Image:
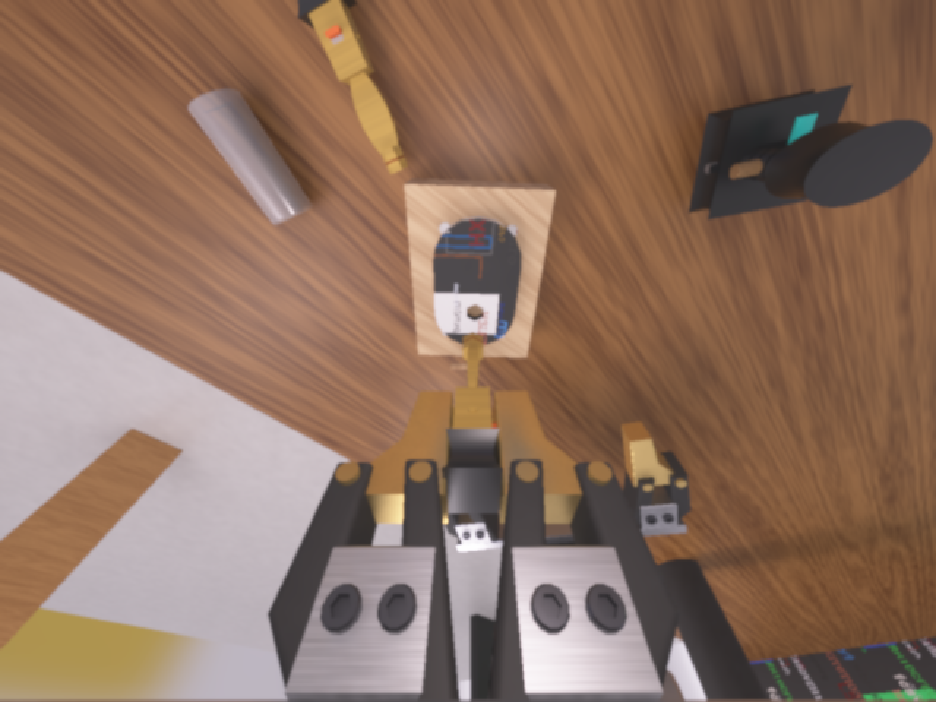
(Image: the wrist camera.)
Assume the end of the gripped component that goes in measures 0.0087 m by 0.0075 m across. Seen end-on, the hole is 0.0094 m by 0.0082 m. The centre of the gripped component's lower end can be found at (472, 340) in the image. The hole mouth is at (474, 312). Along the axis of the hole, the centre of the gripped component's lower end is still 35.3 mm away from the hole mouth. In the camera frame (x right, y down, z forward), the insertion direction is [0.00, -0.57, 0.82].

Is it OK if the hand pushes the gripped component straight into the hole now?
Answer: No. Roll the gripped component 2° clockwise, as seen from its rear end. Shift the gripped component 1.0 mm to the right and 6.8 mm away from the viewer. Then push it straight in.
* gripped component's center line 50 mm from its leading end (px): (472, 450)
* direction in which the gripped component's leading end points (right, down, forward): [0.00, -0.57, 0.82]
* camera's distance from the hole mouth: 15.2 cm
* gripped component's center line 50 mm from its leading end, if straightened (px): (473, 450)
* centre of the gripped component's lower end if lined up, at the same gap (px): (475, 354)
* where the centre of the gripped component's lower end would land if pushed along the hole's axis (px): (472, 300)
